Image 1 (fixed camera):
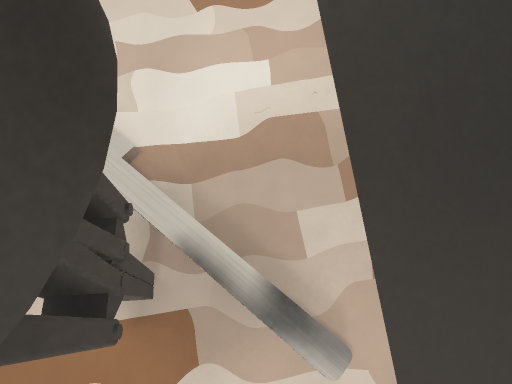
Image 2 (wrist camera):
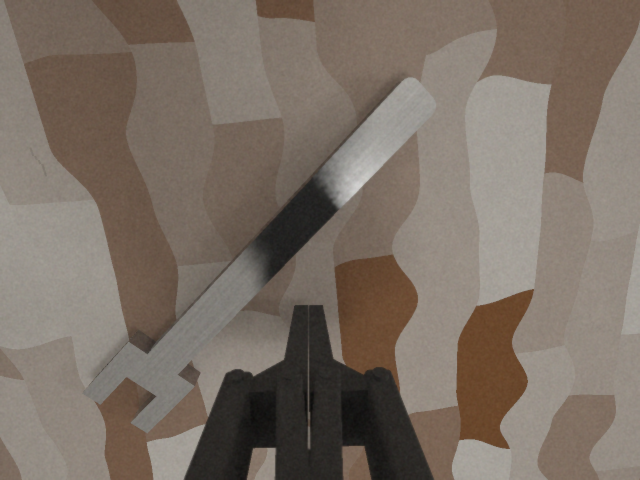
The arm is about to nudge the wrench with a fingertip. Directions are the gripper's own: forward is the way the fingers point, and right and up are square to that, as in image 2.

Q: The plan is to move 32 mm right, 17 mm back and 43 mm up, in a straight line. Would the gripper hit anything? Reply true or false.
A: false

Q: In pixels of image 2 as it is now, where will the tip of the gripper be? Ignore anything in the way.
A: (406, 241)

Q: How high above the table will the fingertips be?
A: 21 mm
